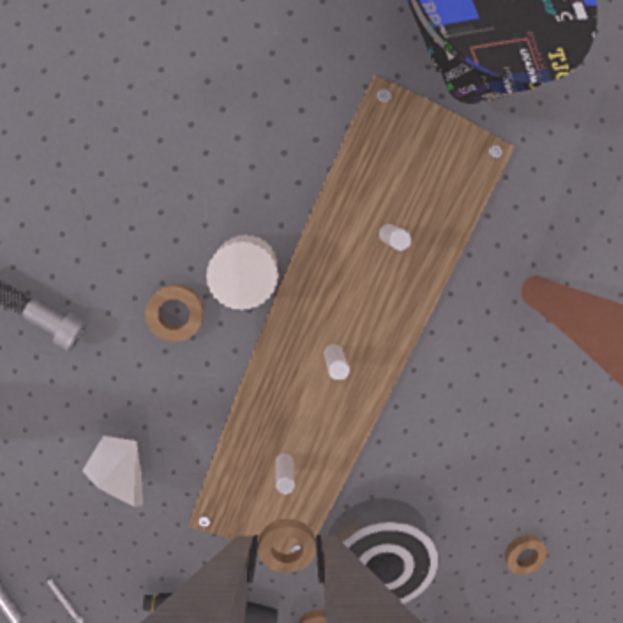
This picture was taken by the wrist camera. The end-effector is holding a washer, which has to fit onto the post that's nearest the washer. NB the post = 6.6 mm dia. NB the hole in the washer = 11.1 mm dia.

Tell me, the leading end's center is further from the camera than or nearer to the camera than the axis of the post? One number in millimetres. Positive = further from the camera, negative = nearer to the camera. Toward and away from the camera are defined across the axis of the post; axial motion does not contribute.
15.2

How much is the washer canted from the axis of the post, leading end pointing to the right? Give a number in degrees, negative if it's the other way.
0.3

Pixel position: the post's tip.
[285, 486]

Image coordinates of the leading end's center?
[286, 541]

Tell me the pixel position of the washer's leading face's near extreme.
[286, 518]

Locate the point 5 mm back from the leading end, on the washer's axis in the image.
[287, 549]

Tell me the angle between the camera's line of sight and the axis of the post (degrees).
30.6°

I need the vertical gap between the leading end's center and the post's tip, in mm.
12.0 mm

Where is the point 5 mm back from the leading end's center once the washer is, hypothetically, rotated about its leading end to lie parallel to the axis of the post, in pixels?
[287, 549]

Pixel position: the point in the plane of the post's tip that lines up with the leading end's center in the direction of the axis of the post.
[286, 522]

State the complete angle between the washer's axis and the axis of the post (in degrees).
0.4°
